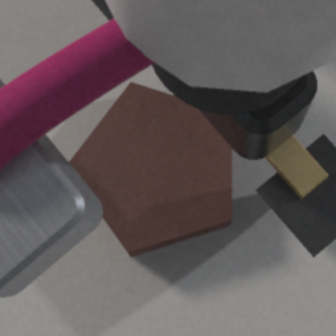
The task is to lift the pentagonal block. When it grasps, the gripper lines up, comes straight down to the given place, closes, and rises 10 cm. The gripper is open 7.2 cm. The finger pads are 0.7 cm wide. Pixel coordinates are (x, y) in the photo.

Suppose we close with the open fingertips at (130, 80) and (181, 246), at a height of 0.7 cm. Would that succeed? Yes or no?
Yes
